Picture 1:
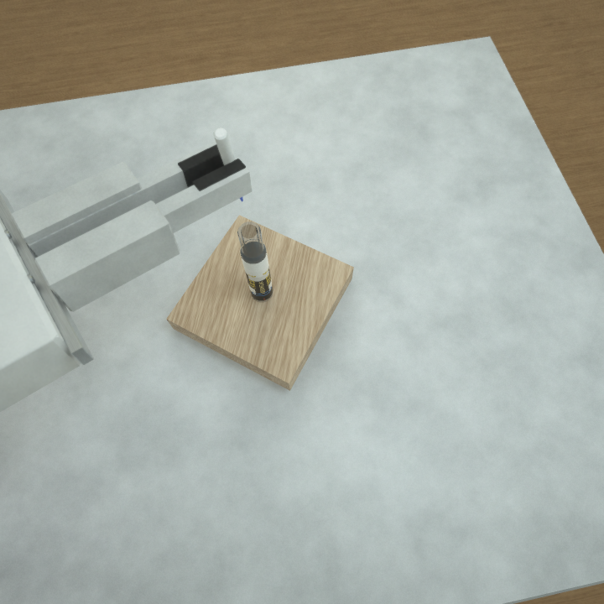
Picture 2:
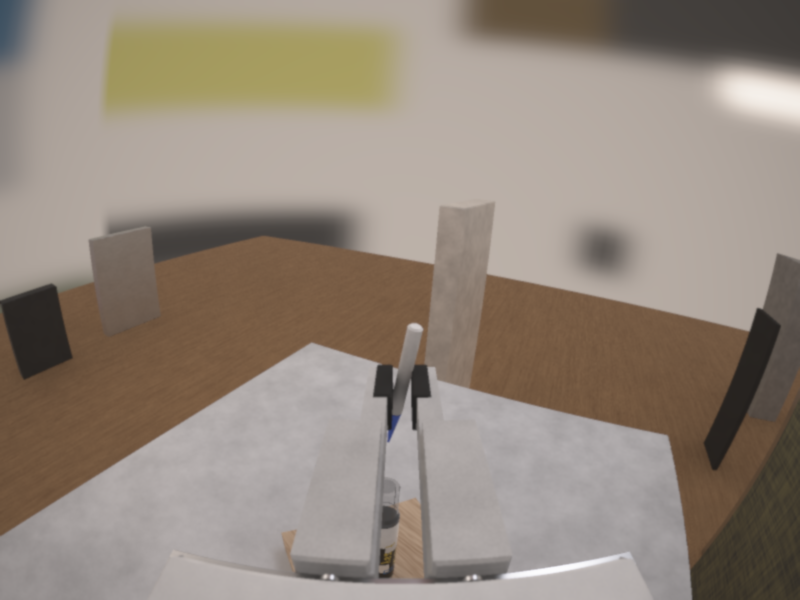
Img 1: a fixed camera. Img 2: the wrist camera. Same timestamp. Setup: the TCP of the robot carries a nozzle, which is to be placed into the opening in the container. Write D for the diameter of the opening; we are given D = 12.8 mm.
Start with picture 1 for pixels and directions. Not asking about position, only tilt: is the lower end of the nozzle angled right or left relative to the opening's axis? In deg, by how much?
right, 3 degrees
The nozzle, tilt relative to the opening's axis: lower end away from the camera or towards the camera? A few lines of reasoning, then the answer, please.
If it were straight, the nozzle would be seen about 37° from end-on
It's seen about 28° from end-on
Its back end leans 37 - 28 = 9° towards the camera, so its lower end points away from the camera
So: away
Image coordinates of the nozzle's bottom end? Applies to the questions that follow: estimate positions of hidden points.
(242,200)
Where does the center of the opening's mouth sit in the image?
(249,231)
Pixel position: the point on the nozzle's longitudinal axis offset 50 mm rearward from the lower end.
(229,161)
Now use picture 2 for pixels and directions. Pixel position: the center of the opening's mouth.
(386,486)
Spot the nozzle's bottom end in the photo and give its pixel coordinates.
(388,441)
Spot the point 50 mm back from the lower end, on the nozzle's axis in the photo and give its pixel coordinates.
(404,374)
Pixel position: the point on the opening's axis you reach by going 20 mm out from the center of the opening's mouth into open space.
(387,464)
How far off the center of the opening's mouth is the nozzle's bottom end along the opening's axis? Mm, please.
38.6 mm
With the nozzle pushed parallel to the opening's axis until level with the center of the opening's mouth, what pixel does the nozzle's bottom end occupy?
(385,486)
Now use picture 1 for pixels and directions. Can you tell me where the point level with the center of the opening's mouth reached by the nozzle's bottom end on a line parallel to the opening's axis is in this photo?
(248,230)
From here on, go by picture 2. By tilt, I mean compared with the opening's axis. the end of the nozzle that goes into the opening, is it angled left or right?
left
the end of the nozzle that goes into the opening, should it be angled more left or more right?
right
